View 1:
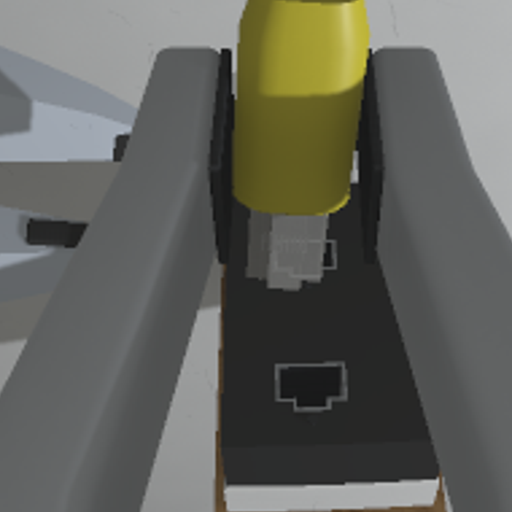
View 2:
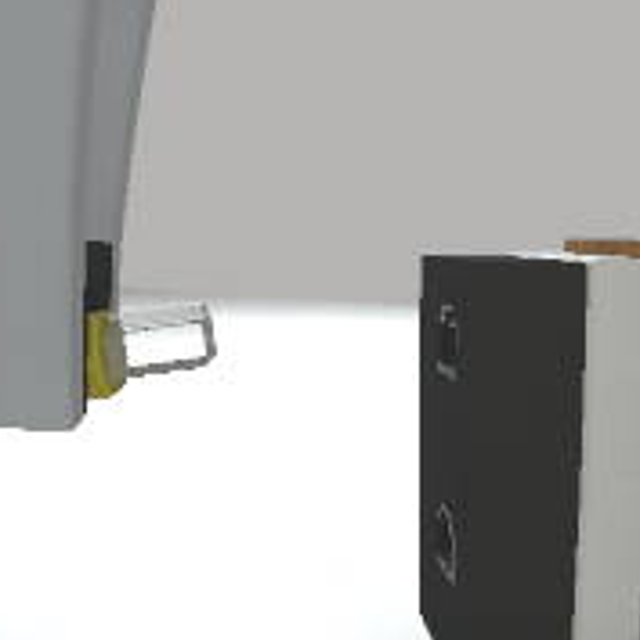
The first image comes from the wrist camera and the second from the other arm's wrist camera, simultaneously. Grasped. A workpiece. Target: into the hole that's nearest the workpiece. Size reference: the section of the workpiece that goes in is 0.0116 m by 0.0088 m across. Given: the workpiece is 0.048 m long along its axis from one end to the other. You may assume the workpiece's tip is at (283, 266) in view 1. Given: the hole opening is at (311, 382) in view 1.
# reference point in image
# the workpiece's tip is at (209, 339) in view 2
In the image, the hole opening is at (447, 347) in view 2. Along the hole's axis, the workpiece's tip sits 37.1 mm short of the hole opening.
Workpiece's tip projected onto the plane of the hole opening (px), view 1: (286, 392)

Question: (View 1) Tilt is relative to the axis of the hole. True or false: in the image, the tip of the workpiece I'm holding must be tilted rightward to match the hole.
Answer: True

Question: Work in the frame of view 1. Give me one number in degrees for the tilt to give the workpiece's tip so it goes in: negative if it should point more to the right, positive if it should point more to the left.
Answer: -4°
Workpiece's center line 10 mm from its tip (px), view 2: (145, 348)
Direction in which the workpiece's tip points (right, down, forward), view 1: [-0.08, 0.84, 0.53]
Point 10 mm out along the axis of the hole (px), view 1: (311, 352)
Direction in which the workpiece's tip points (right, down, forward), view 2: [0.98, -0.14, 0.13]
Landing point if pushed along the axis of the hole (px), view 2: (453, 336)

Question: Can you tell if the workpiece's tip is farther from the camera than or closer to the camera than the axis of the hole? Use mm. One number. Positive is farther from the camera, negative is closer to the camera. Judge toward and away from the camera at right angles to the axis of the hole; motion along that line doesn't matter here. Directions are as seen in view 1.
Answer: -2.3
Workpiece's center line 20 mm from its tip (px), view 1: (292, 164)
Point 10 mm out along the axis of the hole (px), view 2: (384, 347)

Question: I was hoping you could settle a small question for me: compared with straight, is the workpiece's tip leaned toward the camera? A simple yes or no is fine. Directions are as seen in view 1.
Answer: Yes

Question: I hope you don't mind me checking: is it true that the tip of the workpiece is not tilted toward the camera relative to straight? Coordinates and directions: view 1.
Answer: No

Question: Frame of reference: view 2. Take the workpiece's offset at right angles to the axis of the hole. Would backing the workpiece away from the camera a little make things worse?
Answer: No
